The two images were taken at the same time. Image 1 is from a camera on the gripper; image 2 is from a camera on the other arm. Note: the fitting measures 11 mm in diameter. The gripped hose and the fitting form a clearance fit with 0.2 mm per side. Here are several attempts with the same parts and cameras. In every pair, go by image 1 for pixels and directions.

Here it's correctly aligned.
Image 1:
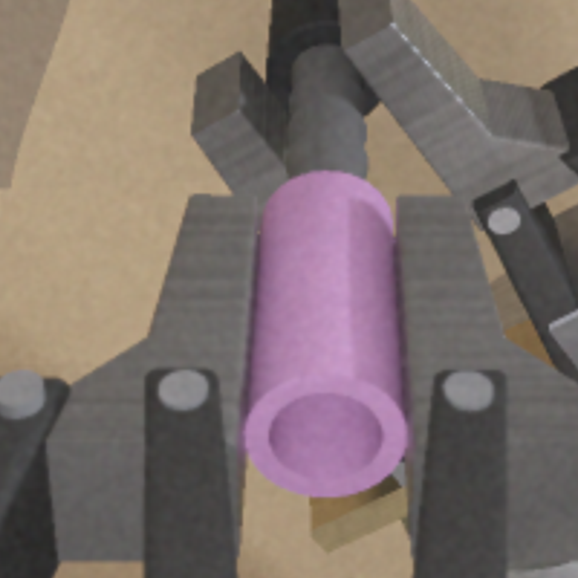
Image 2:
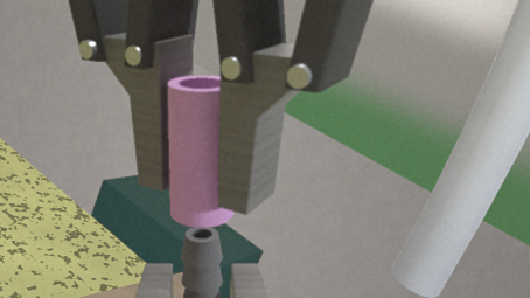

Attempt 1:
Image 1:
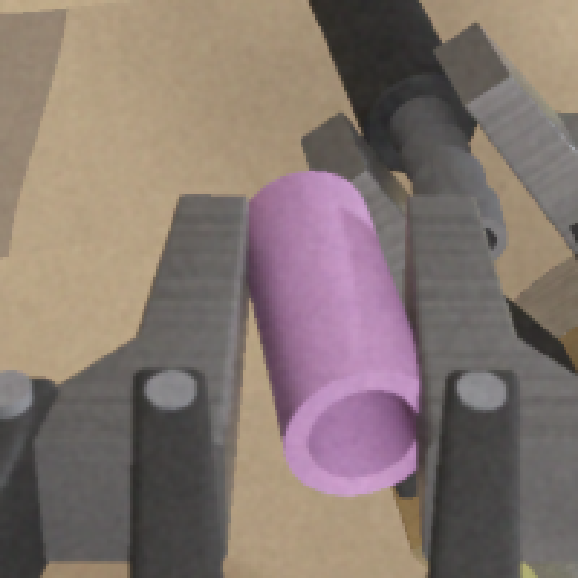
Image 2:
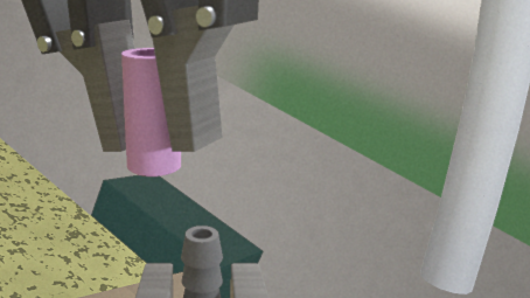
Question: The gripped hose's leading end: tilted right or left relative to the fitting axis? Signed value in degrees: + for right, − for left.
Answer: 0
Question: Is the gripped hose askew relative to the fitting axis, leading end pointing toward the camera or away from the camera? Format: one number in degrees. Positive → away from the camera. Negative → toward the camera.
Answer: 0
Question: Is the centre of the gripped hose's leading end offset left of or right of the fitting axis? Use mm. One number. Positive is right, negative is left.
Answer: -20.1
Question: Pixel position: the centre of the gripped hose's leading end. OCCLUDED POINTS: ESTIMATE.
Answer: [302, 224]

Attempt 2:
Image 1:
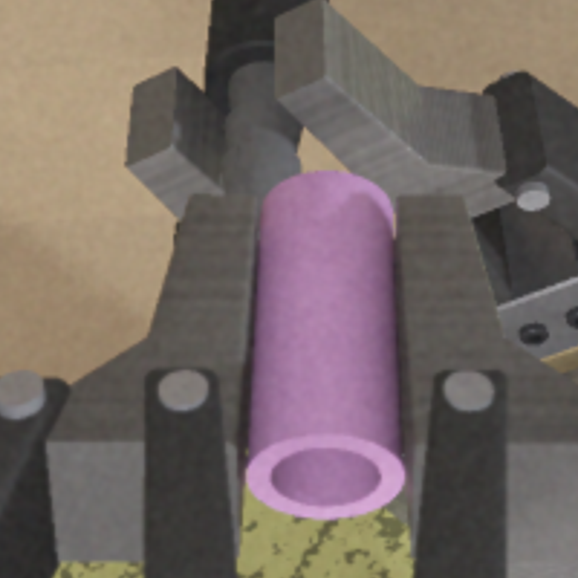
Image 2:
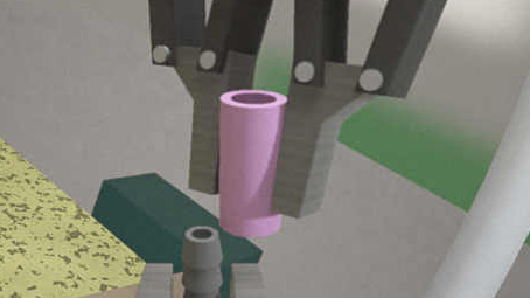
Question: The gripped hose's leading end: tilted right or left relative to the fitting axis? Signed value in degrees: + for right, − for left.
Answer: 0
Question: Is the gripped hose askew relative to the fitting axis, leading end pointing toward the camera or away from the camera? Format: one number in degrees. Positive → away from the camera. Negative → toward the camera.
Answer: 0
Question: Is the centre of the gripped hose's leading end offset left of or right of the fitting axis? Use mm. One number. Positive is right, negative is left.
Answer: +8.6
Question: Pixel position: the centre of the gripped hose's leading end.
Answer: [326, 213]

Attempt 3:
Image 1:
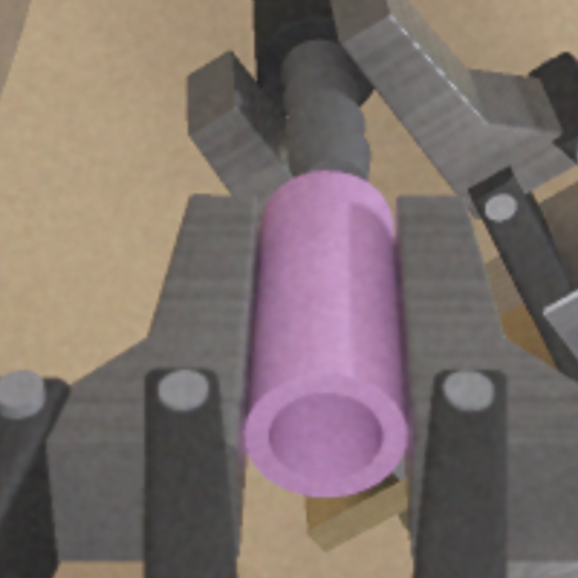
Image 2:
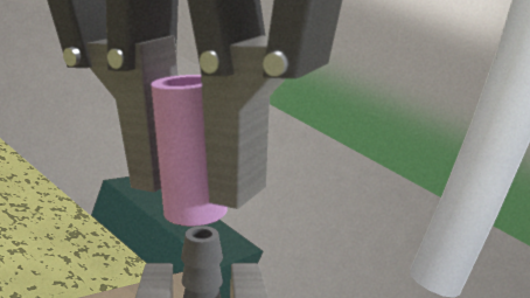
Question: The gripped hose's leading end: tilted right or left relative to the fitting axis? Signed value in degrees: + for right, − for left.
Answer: +4
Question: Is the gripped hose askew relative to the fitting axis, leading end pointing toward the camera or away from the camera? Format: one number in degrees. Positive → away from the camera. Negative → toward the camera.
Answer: 0
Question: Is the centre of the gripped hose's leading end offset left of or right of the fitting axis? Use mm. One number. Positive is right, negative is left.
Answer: -1.4
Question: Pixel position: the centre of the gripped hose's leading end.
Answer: [326, 224]

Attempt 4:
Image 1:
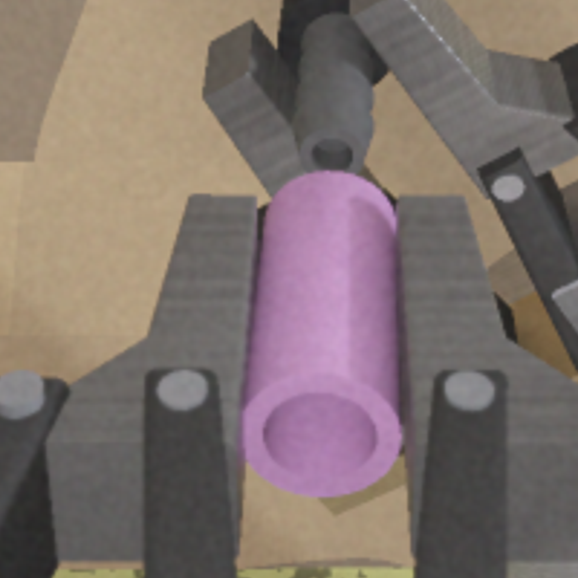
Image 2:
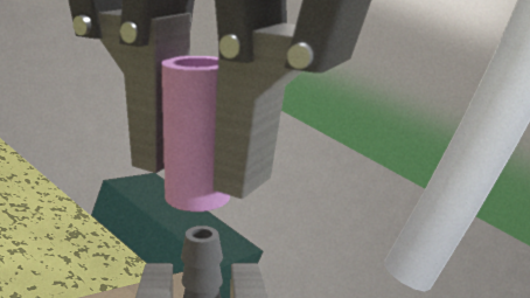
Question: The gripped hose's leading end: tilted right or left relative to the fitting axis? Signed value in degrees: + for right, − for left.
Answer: 0
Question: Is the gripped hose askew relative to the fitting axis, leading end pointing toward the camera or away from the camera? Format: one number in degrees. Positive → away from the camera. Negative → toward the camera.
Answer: 0
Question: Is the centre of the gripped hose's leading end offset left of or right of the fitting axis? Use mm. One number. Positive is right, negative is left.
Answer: +0.2
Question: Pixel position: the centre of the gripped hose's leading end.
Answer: [330, 224]
